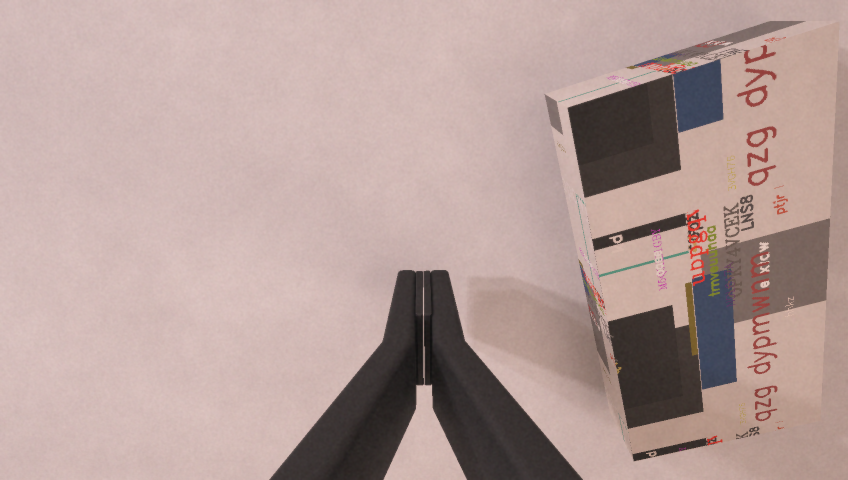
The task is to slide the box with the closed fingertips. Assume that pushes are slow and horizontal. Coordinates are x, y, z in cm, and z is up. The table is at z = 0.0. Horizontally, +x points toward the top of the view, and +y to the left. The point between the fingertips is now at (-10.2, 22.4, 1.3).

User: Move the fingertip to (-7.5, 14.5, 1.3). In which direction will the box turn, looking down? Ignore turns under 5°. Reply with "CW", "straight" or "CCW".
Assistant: CW
